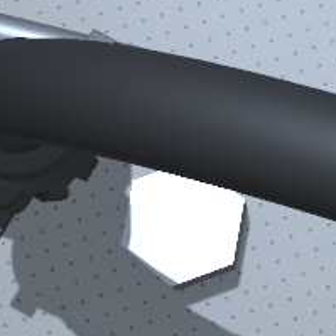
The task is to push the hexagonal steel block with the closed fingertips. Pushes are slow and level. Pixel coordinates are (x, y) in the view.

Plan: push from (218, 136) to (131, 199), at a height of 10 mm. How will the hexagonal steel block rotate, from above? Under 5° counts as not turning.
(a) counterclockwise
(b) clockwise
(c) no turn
a

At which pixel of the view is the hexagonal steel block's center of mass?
(185, 225)

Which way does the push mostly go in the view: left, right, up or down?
left
